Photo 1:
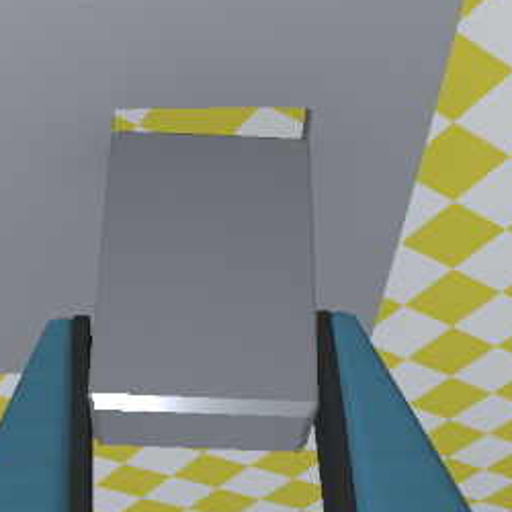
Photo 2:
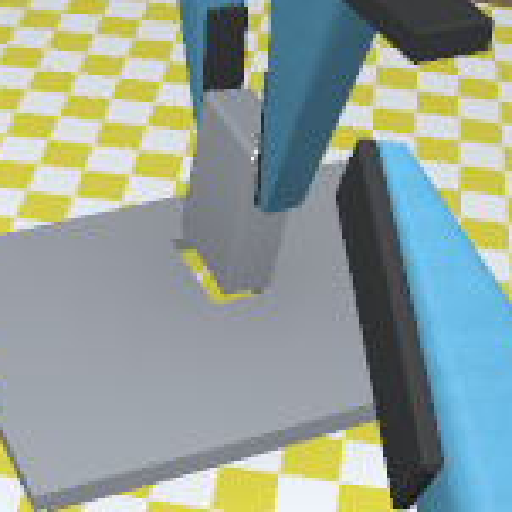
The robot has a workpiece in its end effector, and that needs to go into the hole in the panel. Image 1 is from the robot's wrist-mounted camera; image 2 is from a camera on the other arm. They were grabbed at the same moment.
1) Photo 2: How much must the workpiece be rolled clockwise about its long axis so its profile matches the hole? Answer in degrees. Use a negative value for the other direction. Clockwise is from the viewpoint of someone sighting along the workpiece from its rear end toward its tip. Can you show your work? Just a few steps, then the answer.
Across its tip, its midline runs from (203, 263) to (243, 256)
Matched to the hole, that would run from (203, 263) to (243, 256)
So it's rolled about 0°
=> 0

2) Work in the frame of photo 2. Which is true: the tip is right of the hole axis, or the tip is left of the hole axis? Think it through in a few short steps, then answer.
Tip at (223, 259), hole at (216, 265)
Gap along the axis ≈ 1.3 mm
Pushed straight in, it lands at (223, 264)
Its miss has a component of 6.5 px right
Scale that way ≈ 4.53 px/mm
Offset = 6.5 / 4.53 = 1.4 mm
=> right

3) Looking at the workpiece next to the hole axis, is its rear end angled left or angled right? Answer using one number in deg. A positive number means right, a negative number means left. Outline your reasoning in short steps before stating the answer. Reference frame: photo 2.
Tip at (223, 259)
30 mm back along its center line: (247, 147)
If it were straight, that would be at (231, 143)
The difference has a component of 15.4 px right
At about 4.82 px/mm, that's 15.4 / 4.82 = 3.2 mm
Its rear end leans asin(3.2 / 30) = 6° that way, so its tip points left
=> +6

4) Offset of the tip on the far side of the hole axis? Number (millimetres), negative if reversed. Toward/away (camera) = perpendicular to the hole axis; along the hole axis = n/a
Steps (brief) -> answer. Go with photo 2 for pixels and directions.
Photo 2: tip at (223, 259), hole at (216, 265)
Photo 1: tip at (209, 157), hole at (211, 142)
Let g be the gap along the axis, d the offset away from photo 2's camera, and s the offset to the right in photo 2
s ≈ 1.4 mm
In photo 2 it looks 1.3 mm out along the axis: 0.8 g + 0.61 d = 1.3
In photo 1 it looks -0.4 mm across the axis (right is positive): 0.84 d - 0.54 s = -0.4
Solving: g = 1.3 mm, d = 0.4 mm
=> +0.4
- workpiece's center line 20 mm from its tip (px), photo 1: (205, 293)
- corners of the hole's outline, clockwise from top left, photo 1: (112, 109), (312, 108), (302, 173), (114, 175)
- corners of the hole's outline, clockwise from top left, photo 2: (170, 240), (217, 229), (264, 292), (215, 304)
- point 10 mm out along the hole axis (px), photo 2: (219, 228)
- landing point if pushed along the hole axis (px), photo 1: (208, 150)
